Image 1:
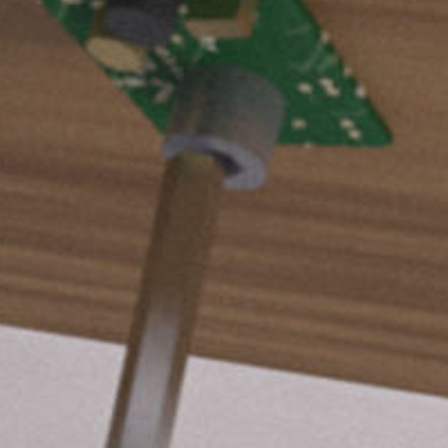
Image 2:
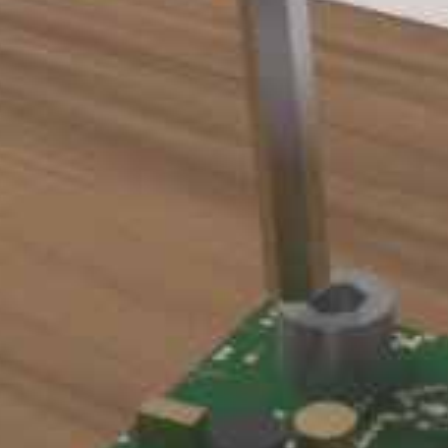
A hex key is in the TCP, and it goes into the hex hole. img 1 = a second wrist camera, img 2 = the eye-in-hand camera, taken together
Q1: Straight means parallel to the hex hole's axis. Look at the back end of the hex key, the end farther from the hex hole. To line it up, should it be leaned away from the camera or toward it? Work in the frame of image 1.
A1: Away

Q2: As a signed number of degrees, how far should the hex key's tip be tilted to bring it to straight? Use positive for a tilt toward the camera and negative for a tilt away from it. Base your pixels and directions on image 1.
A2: +3°

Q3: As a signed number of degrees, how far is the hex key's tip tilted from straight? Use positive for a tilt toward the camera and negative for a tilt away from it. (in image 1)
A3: -3°

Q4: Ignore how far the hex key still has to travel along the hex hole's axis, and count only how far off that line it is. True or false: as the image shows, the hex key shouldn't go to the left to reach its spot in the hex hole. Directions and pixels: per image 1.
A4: True

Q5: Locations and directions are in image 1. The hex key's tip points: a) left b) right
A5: a

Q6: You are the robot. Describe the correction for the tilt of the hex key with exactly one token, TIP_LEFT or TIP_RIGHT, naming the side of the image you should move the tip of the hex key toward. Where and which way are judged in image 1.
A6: TIP_RIGHT

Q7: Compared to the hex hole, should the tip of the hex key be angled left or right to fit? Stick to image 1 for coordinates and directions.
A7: Right.

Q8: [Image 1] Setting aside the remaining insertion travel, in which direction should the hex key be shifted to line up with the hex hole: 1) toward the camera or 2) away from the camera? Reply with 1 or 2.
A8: 2
